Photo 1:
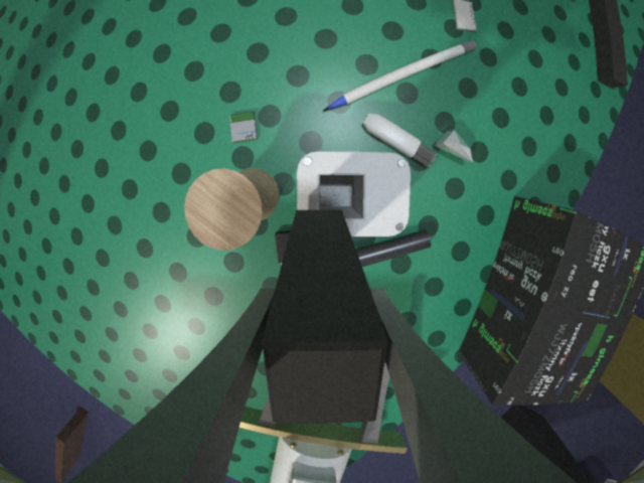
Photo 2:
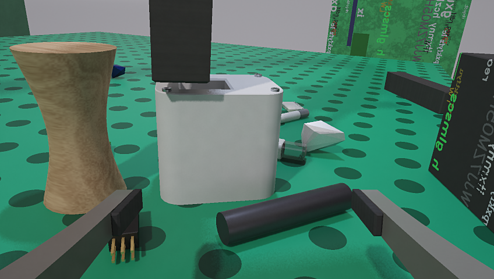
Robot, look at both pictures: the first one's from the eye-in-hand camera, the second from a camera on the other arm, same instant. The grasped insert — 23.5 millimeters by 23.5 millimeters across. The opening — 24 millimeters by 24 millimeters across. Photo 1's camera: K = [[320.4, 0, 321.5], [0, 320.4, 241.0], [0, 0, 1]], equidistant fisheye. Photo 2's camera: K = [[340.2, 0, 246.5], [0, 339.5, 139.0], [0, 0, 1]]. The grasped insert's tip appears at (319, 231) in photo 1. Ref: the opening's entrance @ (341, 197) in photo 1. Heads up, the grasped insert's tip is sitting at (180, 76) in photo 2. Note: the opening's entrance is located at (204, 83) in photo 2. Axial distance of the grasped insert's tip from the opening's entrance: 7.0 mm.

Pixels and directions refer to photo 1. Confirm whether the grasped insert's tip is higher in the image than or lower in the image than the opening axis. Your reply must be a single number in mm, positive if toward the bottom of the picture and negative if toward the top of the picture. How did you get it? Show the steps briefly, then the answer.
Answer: Leading end at (319, 231), opening at (341, 197)
Gap along the axis ≈ 7.0 mm
Pushed straight in, it lands at (319, 228)
Its miss has a component of 31.4 px toward the bottom of the picture
Scale that way ≈ 1.82 px/mm
Offset = 31.4 / 1.82 = 17.3 mm
So: +17.3
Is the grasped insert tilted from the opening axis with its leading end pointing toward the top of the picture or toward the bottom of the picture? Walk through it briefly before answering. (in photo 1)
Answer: Leading end at (319, 231)
50 mm back along its center line: (320, 268)
If it were straight, that would be at (317, 259)
The difference has a component of 9.0 px toward the bottom of the picture
At about 2.53 px/mm, that's 9.0 / 2.53 = 3.6 mm
Its rear end leans asin(3.6 / 50) = 4° that way, so its leading end points toward the top of the picture
So: Up
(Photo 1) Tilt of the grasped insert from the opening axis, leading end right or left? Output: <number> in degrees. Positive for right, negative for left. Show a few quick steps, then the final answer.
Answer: Leading end at (319, 231)
50 mm back along its center line: (320, 268)
If it were straight, that would be at (317, 259)
The difference has a component of 2.5 px right
At about 2.66 px/mm, that's 2.5 / 2.66 = 0.9 mm
Its rear end leans asin(0.9 / 50) = 1° that way, so its leading end points left
So: -1
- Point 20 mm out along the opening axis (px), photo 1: (344, 201)
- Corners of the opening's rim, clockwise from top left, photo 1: (319, 174), (364, 175), (363, 219), (319, 219)
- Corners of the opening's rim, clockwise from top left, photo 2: (179, 78), (224, 78), (231, 88), (180, 88)
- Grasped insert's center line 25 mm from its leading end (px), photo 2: (180, 16)
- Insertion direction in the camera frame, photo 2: [-0.05, 0.93, 0.36]
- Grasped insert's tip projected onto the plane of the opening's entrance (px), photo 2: (181, 91)
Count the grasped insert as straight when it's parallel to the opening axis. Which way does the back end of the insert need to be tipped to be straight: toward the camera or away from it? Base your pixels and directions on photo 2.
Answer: The back end needs to be tipped away from the camera.
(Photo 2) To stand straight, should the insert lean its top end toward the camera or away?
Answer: away
